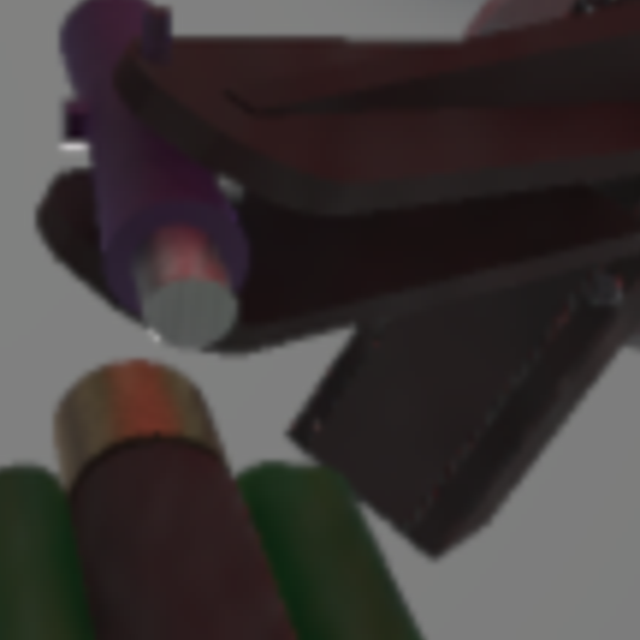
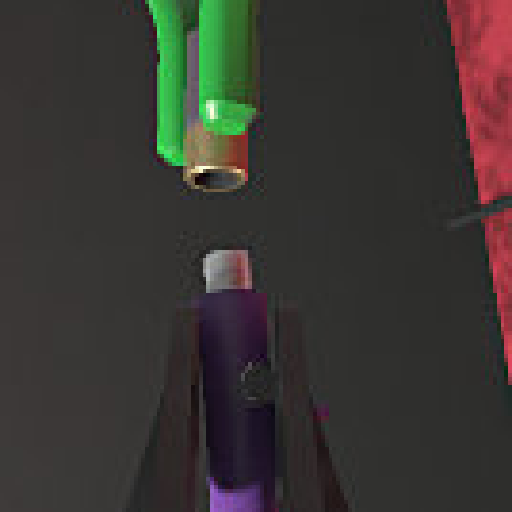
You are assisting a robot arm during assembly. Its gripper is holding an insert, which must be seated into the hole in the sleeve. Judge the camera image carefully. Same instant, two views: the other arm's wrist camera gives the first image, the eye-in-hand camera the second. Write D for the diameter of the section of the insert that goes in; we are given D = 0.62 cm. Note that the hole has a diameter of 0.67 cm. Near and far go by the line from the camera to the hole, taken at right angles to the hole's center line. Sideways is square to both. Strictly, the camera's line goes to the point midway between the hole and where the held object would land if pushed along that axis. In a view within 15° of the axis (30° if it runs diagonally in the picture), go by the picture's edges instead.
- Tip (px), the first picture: x=191, y=313
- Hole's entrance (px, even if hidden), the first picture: x=130, y=423
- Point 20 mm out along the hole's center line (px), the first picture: x=81, y=252
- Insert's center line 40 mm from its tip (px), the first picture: x=117, y=52
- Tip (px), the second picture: x=226, y=256
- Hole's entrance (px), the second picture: x=216, y=180
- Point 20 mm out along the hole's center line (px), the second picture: x=215, y=314
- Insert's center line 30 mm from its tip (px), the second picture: x=244, y=482
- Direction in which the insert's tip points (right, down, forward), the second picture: [-0.08, -0.90, 0.44]
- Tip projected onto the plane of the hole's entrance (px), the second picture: x=226, y=162
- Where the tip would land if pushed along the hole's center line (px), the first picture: x=241, y=440

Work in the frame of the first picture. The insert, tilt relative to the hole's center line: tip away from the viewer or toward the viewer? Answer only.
Away

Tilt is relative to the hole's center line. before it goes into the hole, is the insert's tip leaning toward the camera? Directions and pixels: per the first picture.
no

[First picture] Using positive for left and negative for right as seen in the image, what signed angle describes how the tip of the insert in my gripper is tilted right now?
3°

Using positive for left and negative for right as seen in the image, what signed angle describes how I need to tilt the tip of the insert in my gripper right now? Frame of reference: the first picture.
-3°

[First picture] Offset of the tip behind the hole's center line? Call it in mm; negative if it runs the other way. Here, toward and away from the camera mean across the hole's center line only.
+3.4

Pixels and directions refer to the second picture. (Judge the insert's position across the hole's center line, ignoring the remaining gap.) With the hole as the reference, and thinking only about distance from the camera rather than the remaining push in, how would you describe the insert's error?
Closer to the camera than the target

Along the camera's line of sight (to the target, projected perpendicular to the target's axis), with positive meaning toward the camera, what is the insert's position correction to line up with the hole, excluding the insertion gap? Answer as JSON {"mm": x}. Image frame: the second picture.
{"mm": -6.5}

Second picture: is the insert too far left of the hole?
no

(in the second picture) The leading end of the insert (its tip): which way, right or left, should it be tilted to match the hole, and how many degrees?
Right, 5°
